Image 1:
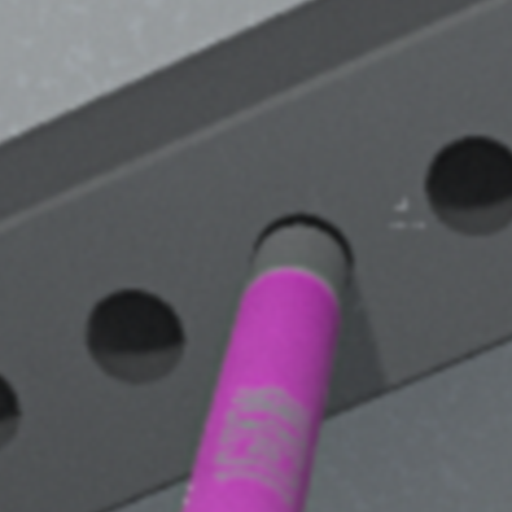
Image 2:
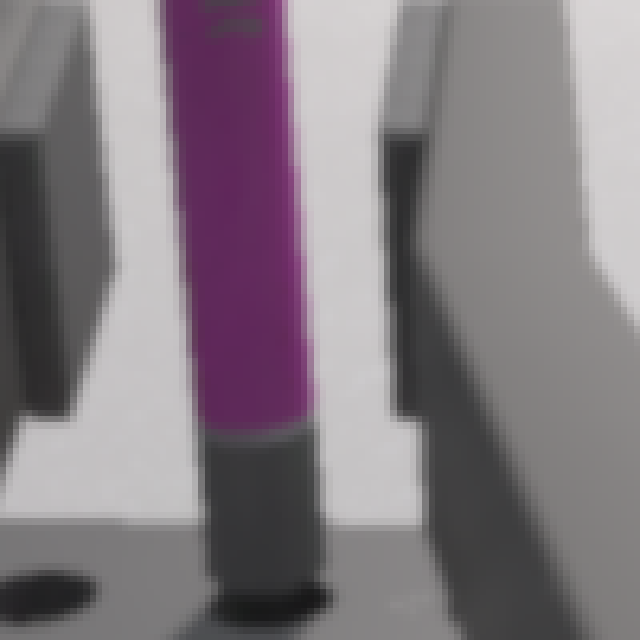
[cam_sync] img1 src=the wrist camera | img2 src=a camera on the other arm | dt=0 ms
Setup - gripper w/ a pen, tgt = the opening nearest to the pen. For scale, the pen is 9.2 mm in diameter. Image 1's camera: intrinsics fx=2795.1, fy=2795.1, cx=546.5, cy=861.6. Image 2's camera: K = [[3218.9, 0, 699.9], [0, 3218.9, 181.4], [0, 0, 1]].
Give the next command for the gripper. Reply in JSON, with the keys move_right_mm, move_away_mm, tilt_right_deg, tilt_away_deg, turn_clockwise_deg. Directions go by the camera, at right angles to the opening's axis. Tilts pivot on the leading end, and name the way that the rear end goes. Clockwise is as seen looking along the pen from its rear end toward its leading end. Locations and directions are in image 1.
{"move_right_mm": 0.0, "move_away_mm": 0.0, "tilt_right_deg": 0, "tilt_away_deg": 0, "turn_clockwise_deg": 0}

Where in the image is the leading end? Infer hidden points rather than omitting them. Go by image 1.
[301, 269]

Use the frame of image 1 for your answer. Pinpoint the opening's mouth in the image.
[303, 262]

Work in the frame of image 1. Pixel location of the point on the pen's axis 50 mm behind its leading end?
[254, 470]

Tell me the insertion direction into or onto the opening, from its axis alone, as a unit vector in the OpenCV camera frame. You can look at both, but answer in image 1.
[0.00, -0.50, 0.86]

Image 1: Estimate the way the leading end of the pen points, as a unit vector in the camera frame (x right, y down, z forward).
[0.00, -0.50, 0.86]

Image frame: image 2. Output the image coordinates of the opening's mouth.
[270, 601]

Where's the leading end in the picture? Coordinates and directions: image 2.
[268, 578]

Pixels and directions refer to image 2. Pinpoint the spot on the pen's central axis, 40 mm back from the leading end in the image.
[227, 67]

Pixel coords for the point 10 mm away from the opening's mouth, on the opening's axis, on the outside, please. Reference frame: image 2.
[260, 479]

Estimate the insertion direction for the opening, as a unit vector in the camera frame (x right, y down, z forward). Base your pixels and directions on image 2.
[0.03, 0.95, 0.31]

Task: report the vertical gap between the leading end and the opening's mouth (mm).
1.9 mm

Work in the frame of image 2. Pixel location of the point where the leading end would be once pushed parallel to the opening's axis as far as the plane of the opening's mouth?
[270, 601]

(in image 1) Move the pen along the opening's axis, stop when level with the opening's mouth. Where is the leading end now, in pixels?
[303, 263]
